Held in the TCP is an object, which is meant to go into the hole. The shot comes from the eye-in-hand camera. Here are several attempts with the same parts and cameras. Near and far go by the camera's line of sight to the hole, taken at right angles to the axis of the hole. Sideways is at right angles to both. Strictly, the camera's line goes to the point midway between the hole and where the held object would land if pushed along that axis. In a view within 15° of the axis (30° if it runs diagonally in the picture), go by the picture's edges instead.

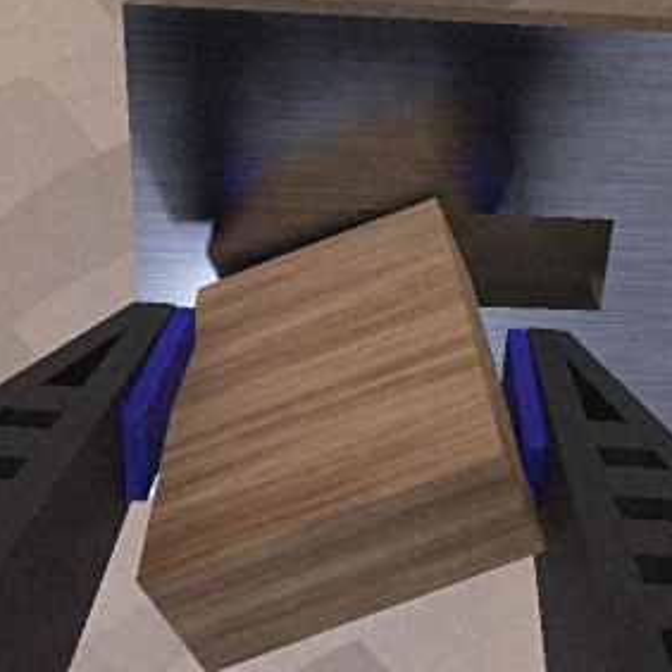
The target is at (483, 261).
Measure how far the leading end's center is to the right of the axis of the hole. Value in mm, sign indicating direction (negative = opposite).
-19.1
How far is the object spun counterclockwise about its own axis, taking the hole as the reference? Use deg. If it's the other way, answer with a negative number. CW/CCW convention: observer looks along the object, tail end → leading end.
+24.0
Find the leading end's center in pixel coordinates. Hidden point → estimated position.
(336, 281)
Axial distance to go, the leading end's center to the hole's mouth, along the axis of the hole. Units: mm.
1.5 mm

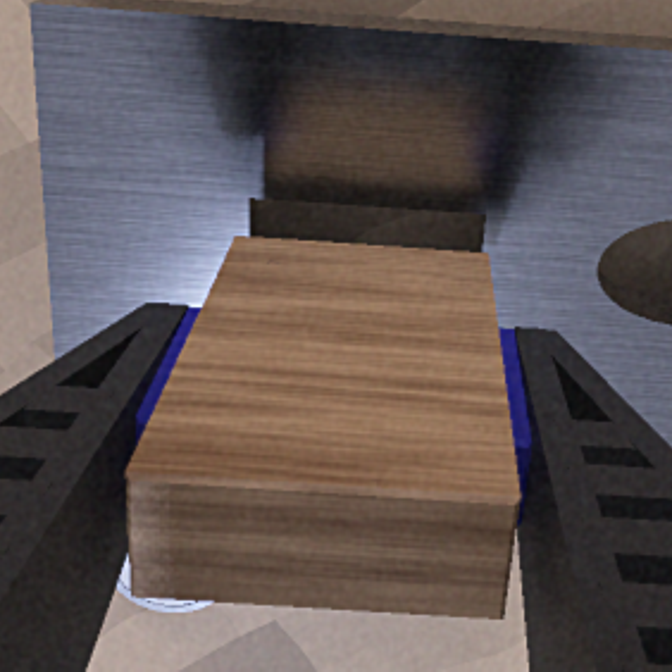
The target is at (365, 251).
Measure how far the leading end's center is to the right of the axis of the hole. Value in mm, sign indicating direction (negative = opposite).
0.0
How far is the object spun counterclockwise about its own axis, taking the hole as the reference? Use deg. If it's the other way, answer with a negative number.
0.0
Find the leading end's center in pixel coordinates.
(359, 288)
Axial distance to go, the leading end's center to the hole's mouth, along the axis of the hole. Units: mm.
9.9 mm

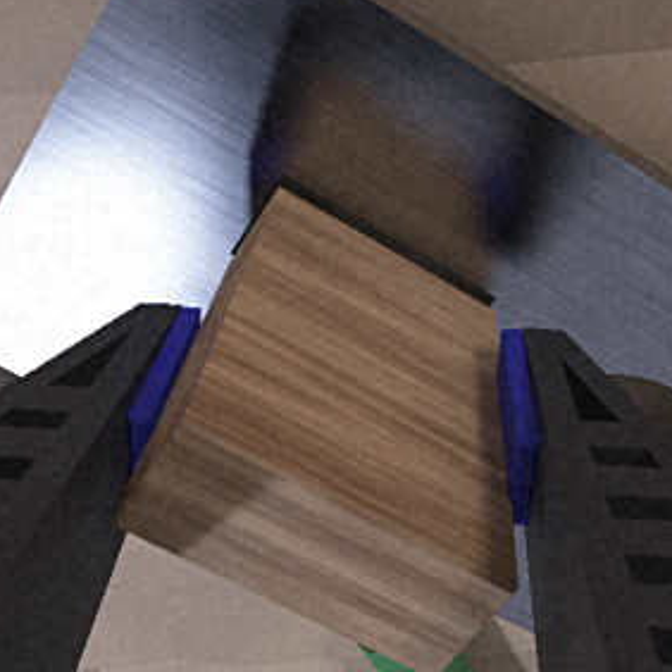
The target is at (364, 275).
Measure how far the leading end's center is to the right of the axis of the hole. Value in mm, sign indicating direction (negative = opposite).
+0.1
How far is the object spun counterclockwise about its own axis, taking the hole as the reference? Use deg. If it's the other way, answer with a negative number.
0.0
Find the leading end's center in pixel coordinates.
(362, 285)
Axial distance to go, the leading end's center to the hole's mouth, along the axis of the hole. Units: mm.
2.3 mm

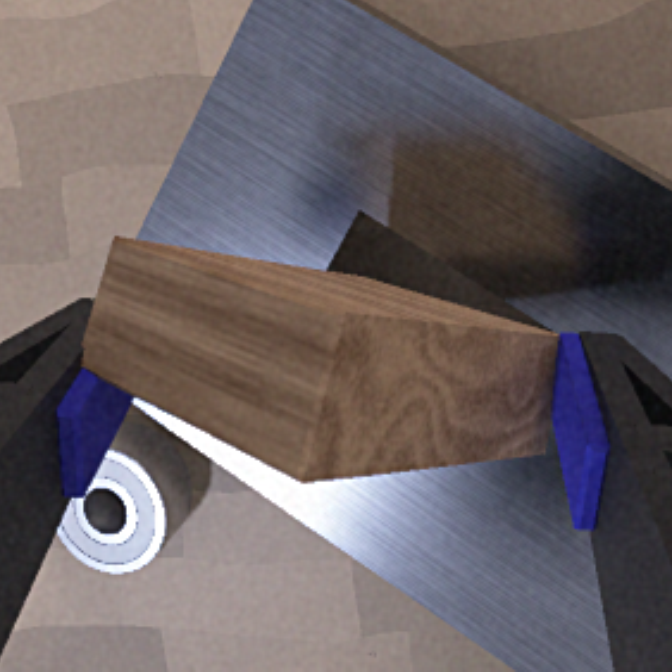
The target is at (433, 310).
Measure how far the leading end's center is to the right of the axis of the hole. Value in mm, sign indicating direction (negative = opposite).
+4.5
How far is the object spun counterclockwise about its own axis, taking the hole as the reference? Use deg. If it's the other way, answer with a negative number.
+23.3
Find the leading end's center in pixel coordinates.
(446, 356)
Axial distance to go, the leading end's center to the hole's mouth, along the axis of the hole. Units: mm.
12.1 mm

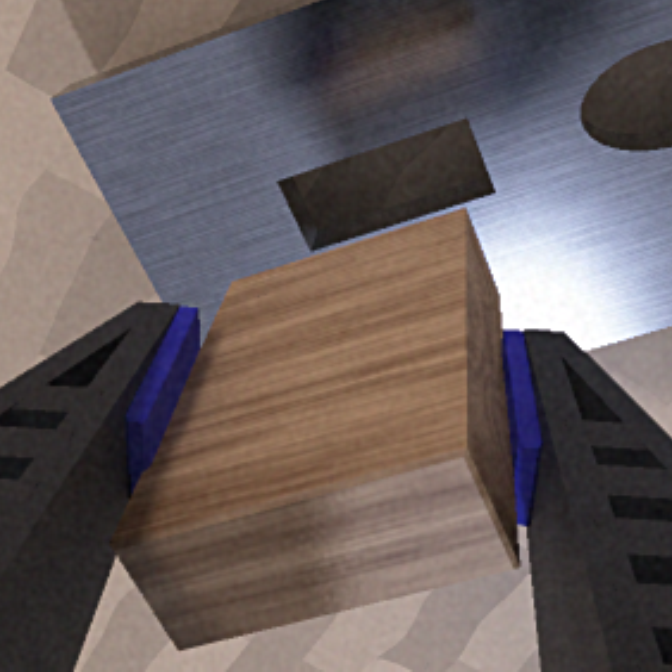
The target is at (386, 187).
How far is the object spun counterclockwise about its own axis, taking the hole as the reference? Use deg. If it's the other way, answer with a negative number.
0.0
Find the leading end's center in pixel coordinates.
(366, 285)
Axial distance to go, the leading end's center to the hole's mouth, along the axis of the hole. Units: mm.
29.2 mm
